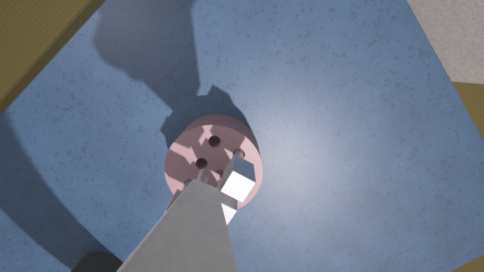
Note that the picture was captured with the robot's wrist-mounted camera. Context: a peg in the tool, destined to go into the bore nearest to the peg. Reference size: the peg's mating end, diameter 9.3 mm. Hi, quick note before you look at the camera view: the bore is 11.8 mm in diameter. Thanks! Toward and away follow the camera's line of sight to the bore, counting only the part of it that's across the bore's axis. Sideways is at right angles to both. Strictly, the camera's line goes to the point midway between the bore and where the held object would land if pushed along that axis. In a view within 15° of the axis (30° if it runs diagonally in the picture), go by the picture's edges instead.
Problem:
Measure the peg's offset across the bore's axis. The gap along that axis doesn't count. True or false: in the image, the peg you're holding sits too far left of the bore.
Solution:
False

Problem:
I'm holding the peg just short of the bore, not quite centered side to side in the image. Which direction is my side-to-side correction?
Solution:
Leftward.

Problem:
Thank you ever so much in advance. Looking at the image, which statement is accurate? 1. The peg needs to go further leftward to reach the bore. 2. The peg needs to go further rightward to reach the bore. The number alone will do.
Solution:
1
